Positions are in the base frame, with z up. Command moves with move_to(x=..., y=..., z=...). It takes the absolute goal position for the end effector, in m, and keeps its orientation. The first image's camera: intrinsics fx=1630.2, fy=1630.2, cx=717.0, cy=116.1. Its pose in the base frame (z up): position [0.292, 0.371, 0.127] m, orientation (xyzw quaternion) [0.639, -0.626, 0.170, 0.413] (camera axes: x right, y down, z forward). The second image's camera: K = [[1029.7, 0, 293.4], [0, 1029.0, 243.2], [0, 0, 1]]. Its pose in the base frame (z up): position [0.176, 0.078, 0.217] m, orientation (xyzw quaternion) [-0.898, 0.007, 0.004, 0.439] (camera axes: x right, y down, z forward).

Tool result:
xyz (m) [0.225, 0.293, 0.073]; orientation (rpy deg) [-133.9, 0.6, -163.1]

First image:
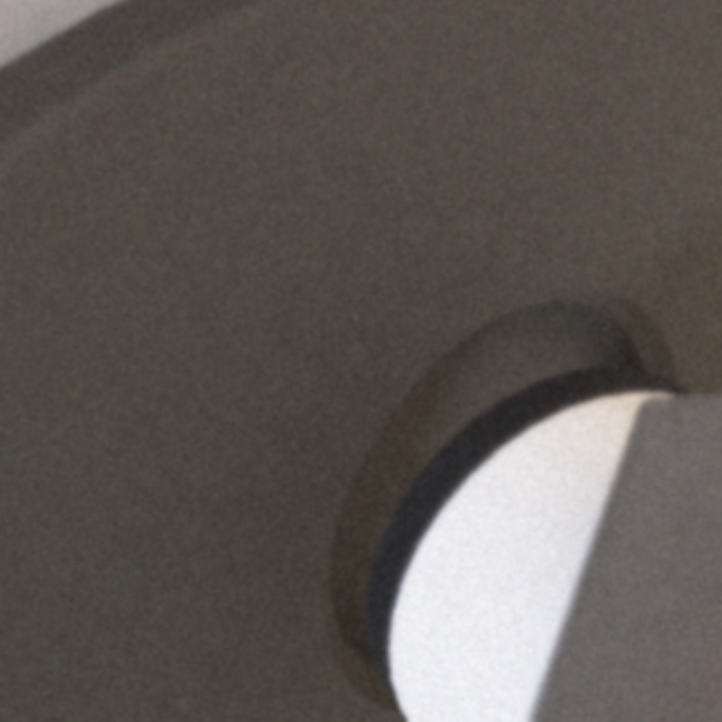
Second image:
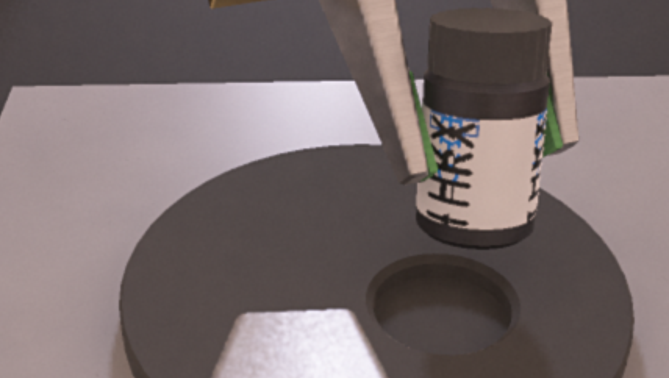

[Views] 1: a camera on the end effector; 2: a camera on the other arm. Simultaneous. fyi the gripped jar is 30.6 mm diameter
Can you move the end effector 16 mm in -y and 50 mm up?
move_to(x=0.225, y=0.277, z=0.123)
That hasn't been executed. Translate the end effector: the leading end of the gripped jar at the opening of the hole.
move_to(x=0.216, y=0.282, z=0.058)
